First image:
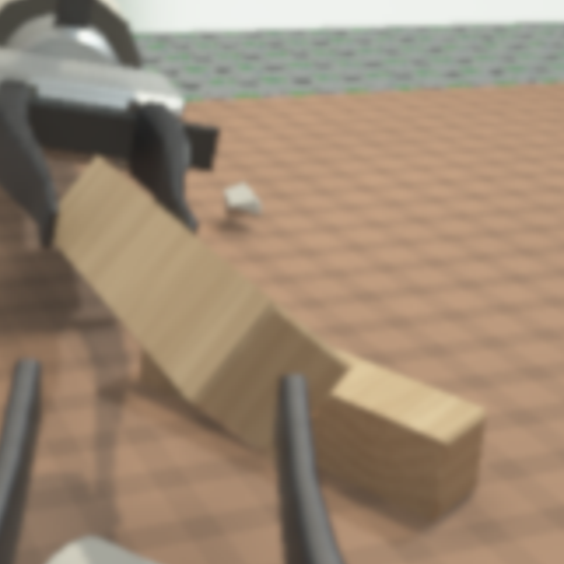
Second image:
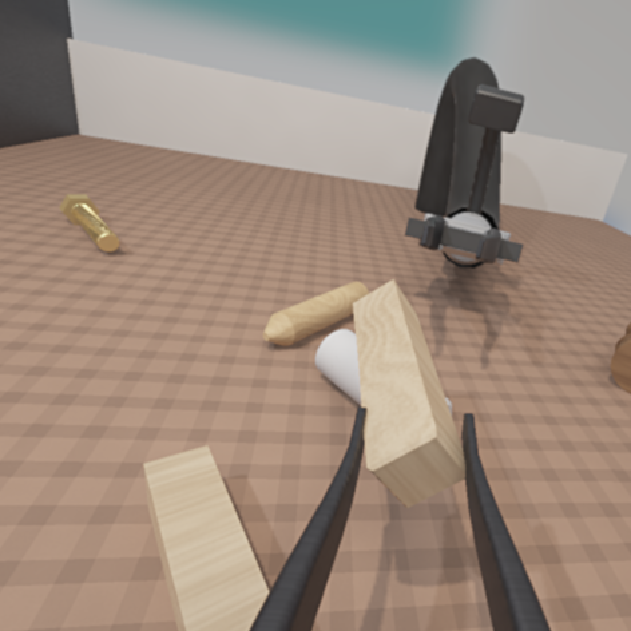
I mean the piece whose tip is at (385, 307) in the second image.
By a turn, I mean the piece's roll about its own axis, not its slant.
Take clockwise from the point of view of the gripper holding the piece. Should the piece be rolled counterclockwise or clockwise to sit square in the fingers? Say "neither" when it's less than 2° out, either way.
clockwise
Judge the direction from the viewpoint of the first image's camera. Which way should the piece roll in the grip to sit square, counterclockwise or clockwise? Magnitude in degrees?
counterclockwise, 32°
